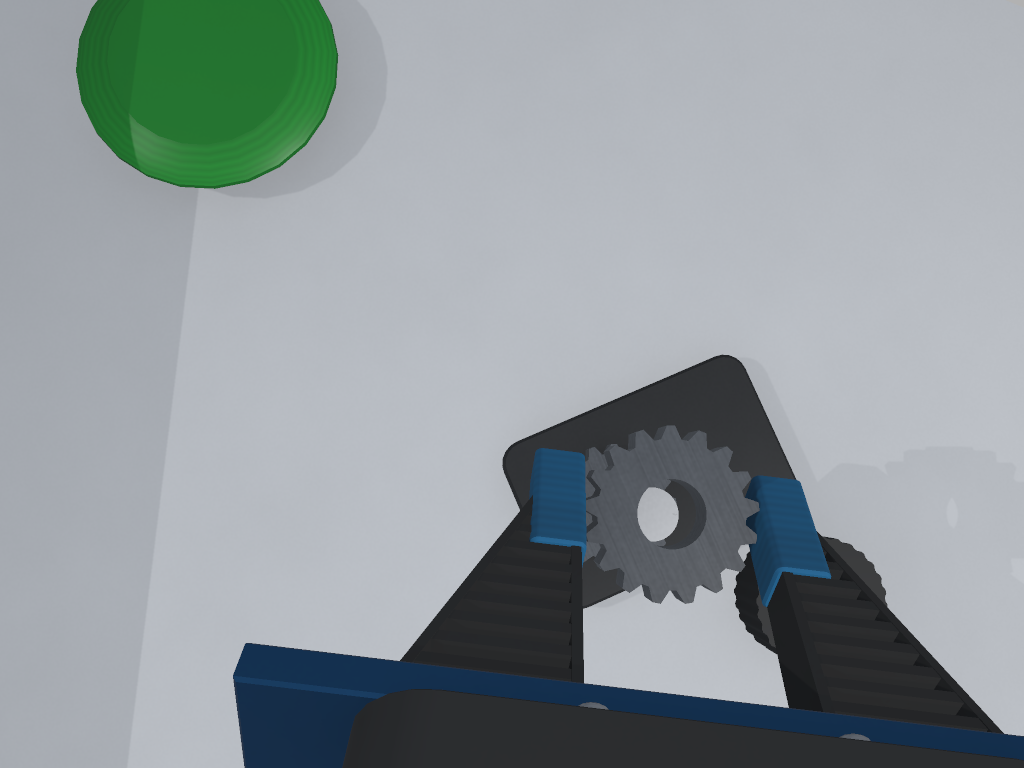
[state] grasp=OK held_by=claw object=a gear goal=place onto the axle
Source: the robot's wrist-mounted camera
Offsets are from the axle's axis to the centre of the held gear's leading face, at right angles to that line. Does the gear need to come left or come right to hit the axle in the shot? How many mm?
Left, 1 mm

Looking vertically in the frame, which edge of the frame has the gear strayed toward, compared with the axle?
The top edge
